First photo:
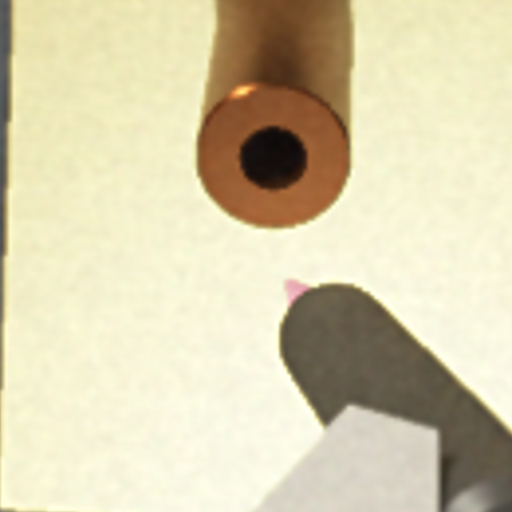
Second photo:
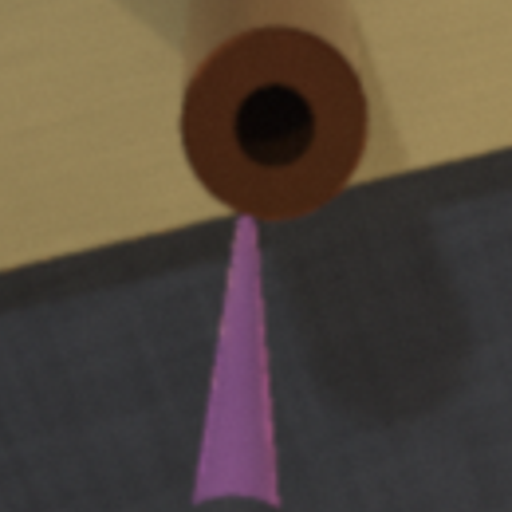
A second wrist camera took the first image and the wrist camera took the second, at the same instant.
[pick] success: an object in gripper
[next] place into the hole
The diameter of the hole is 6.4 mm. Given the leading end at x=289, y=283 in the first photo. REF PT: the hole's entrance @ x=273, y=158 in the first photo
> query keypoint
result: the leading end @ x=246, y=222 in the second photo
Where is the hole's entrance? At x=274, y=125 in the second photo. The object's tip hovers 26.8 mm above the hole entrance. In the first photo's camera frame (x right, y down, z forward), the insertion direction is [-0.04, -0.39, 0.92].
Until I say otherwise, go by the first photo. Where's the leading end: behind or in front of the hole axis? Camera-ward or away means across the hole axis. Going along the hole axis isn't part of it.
behind
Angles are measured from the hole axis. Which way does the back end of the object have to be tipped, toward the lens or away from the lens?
Away from the lens
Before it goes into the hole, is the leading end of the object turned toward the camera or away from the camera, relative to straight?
away
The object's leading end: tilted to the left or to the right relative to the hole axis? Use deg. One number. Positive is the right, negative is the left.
-6
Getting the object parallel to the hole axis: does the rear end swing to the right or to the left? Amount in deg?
left, 6°
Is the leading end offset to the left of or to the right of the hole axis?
right
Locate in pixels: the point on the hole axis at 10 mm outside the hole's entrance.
x=269, y=198
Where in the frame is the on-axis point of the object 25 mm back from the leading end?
x=322, y=323
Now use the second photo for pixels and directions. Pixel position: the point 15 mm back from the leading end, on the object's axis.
x=241, y=356
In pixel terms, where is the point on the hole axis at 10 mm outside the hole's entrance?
x=276, y=160
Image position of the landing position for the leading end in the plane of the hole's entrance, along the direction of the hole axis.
x=244, y=123
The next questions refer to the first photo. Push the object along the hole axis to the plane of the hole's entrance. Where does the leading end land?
x=297, y=167
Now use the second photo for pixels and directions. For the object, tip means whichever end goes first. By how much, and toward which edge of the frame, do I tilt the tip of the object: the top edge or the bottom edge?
18° toward the bottom edge
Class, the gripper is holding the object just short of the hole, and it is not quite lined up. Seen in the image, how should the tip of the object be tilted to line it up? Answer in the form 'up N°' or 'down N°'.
down 18°
